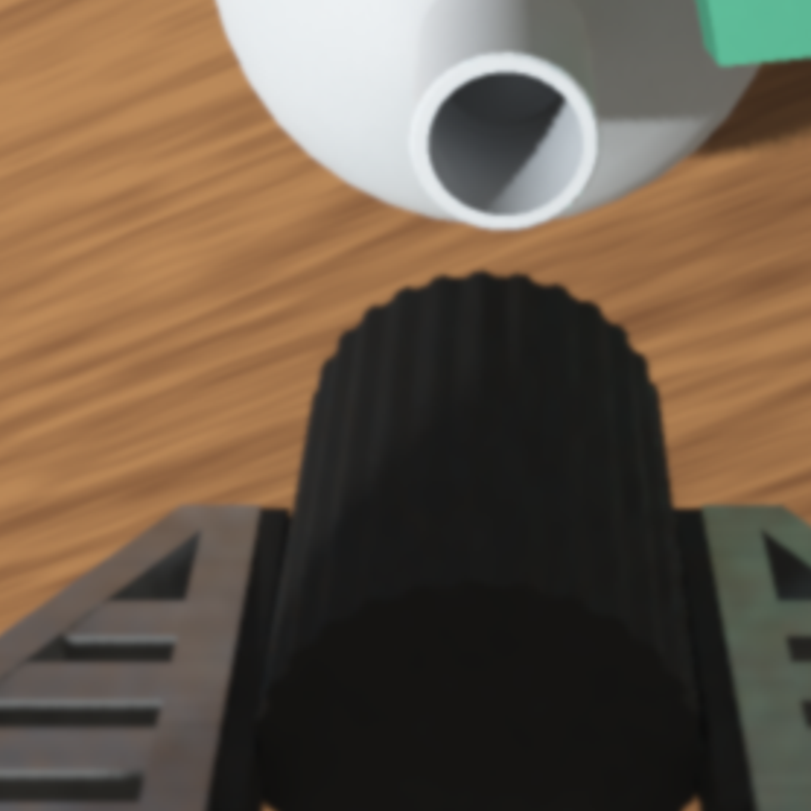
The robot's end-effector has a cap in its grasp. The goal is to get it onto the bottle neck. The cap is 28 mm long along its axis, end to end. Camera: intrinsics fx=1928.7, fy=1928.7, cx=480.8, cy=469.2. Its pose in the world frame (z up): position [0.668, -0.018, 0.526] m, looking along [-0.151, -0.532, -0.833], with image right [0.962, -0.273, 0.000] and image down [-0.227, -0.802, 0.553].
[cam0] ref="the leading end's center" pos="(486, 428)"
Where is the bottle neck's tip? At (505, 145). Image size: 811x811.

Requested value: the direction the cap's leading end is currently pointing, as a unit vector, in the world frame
[0.01, -0.02, -1.00]

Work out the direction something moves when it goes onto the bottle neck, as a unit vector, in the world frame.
[0.00, 0.00, -1.00]

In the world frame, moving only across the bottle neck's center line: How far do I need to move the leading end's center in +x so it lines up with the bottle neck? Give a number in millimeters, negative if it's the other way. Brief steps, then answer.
Move right ≈ 1.5 mm, along [0.97, -0.26, 0.00]
Move away from the camera ≈ -2.7 mm, along [-0.26, -0.97, 0.00]
x: 1.5 × 0.97 + -2.7 × -0.26 = 2.2 mm
Answer: 2.2

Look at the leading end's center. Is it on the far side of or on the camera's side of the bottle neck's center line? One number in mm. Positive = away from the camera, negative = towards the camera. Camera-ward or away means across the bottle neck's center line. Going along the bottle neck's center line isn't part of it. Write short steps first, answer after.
Leading end at (486, 428), bottle neck at (505, 145)
Gap along the axis ≈ 33.0 mm
Pushed straight on, it lands at (485, 180)
Its miss has a component of 35.1 px away from the camera
Scale that way ≈ 12.98 px/mm
Offset = 35.1 / 12.98 = 2.7 mm
Answer: 2.7
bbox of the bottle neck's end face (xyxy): [410, 55, 600, 230]
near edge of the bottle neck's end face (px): (504, 54)
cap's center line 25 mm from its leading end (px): (479, 711)
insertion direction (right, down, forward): [0.00, -0.55, 0.83]
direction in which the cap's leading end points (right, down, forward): [0.01, -0.54, 0.84]
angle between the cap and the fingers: 1°
